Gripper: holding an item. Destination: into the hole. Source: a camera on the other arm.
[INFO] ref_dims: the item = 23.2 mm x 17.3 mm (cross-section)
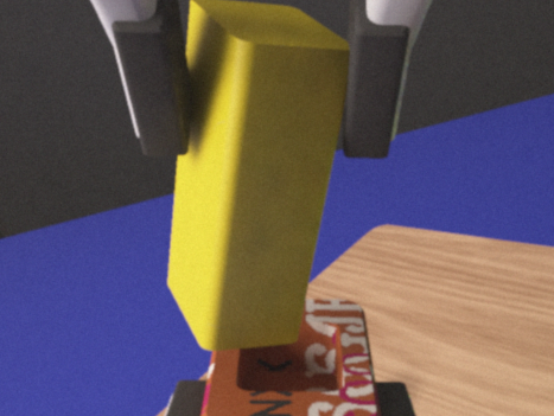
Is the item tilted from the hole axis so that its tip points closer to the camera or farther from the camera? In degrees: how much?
Farther, 4 deg
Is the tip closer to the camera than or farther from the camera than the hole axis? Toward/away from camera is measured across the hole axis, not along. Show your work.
Tip at (230, 309), hole at (290, 353)
Gap along the axis ≈ 8.4 mm
Pushed straight in, it lands at (232, 351)
Its miss has a component of 3.6 px farther from the camera
Scale that way ≈ 2.86 px/mm
Offset = 3.6 / 2.86 = 1.3 mm
=> Farther
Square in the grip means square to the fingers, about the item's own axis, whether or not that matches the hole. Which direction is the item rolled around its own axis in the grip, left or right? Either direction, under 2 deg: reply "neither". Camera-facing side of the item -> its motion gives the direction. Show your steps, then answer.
Across its tip, its midline runs from (183, 313) to (276, 306)
Square in the fingers, that would run from (181, 302) to (279, 316)
So it's rolled about 23° right
=> Right
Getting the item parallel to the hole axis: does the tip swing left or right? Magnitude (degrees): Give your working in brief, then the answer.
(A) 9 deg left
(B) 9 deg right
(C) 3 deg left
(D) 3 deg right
Tip at (230, 309)
30 mm back along its center line: (253, 143)
If it were straight, that would be at (224, 137)
The difference has a component of 29.6 px right
At about 6.54 px/mm, that's 29.6 / 6.54 = 4.5 mm
Its back end leans asin(4.5 / 30) = 9° that way, so its tip points left
=> B
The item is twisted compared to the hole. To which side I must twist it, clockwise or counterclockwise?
Clockwise
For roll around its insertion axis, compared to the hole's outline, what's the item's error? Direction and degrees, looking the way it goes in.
Counterclockwise 23°
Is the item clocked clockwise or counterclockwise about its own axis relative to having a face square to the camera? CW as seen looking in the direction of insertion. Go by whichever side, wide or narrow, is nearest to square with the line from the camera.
Counterclockwise
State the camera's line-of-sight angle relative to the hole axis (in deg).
59 deg
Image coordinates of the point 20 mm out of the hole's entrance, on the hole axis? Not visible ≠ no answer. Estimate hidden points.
(291, 250)
